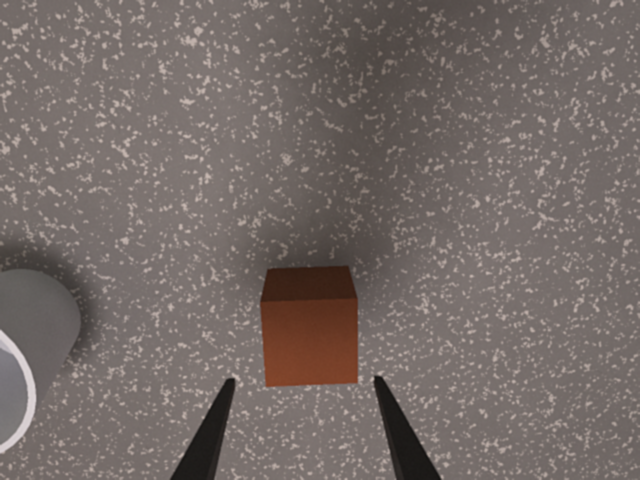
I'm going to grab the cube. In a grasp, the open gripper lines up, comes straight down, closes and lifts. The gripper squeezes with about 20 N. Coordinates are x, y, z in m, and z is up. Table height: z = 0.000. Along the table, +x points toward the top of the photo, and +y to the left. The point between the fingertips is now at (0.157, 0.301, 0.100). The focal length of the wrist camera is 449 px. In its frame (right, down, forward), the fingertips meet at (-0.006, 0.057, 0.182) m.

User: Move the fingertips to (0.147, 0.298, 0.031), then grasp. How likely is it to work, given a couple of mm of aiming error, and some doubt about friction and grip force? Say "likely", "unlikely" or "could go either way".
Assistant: likely

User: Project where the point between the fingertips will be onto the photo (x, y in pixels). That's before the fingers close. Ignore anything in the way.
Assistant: (310, 324)
